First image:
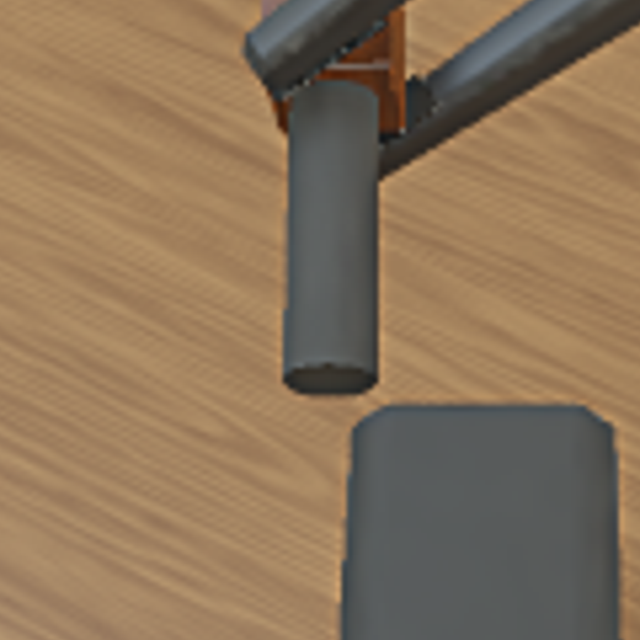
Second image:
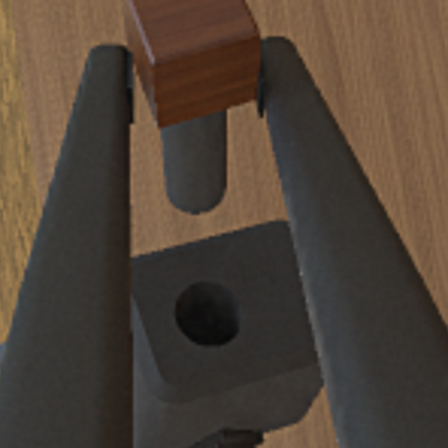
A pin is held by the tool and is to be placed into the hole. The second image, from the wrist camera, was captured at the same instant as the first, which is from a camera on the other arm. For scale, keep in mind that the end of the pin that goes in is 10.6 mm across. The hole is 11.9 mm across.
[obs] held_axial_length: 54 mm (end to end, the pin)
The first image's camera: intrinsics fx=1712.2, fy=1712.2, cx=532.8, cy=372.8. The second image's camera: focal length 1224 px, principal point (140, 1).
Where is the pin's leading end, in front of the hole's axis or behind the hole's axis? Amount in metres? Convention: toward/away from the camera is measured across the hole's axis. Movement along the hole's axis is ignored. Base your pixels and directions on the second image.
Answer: behind, 0.017 m
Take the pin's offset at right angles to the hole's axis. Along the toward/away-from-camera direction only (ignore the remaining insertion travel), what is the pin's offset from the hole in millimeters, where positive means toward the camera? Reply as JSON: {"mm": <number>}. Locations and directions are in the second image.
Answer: {"mm": -17}
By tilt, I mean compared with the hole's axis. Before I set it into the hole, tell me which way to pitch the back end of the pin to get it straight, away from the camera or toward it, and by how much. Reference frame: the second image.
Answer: Away from the camera by 4°
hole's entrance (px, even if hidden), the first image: (494, 455)
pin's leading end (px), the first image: (330, 381)
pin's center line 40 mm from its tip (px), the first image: (335, 72)
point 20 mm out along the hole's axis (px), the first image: (496, 299)
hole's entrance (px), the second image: (208, 313)
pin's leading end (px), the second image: (195, 186)
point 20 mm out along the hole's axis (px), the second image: (227, 262)
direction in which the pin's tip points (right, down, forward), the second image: [0.05, 0.59, 0.80]
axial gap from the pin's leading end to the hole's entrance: 0.011 m
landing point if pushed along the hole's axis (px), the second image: (187, 215)
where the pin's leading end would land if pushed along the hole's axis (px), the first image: (324, 467)
